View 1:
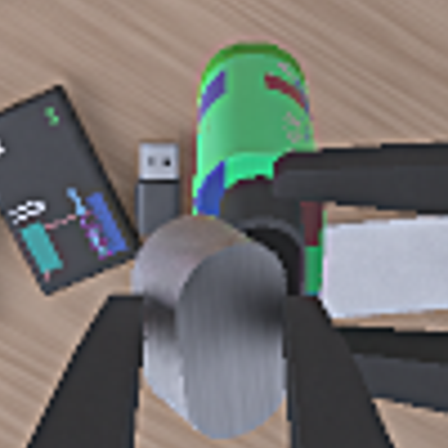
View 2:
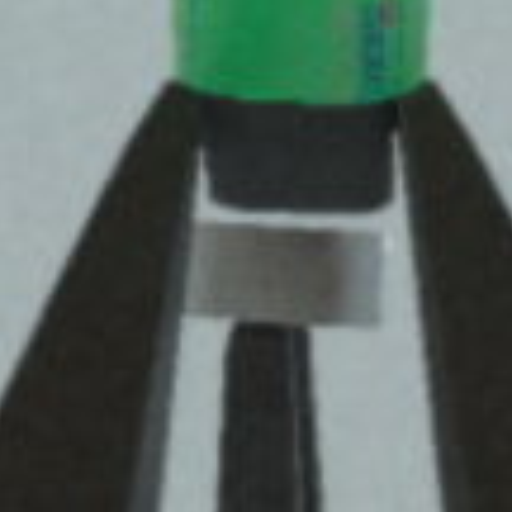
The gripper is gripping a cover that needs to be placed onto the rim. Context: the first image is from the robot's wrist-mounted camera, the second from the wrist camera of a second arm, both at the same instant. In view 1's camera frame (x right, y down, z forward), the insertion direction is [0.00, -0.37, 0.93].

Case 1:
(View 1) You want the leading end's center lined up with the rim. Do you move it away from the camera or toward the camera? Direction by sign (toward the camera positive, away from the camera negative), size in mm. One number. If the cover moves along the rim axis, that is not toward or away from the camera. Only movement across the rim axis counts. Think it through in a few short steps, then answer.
View 1: leading end at (189, 308), rim at (261, 294)
View 2: leading end at (283, 226), rim at (300, 189)
Let g be the gap along the axis, d the offset away from view 1's camera, and s the offset to the right in view 1
s ≈ -10.5 mm
In view 1 it looks 1.4 mm out along the axis: 0.43 g + 0.9 d + 0.05 s = 1.4
In view 2 it looks 5.1 mm out along the axis: 0.88 g + 0.04 d + 0.47 s = 5.1
Solving: g = 11.6 mm, d = -3.4 mm
Answer: -3.4
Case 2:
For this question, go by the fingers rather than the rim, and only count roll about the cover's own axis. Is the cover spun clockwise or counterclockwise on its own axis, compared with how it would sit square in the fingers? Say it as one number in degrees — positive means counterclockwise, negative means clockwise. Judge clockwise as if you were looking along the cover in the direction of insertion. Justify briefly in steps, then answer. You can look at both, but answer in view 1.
Across its leading end, its midline runs from (136, 327) to (240, 290)
Square in the fingers, that would run from (135, 320) to (240, 296)
So it's rolled about 7° counterclockwise
Answer: 7
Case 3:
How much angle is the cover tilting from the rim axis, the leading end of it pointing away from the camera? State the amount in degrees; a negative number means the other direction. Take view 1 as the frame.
1
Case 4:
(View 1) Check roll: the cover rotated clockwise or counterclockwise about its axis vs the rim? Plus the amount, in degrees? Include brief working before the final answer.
Across its leading end, its midline runs from (136, 327) to (240, 290)
Matched to the rim, that would run from (135, 321) to (240, 296)
So it's rolled about 6° counterclockwise
Answer: counterclockwise, 6°
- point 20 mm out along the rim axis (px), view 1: (265, 357)
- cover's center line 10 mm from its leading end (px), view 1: (225, 335)
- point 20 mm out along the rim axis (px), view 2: (300, 322)
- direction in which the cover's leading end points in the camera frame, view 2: [0.06, -0.97, 0.23]
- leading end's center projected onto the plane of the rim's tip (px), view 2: (283, 152)
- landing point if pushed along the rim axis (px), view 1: (191, 274)
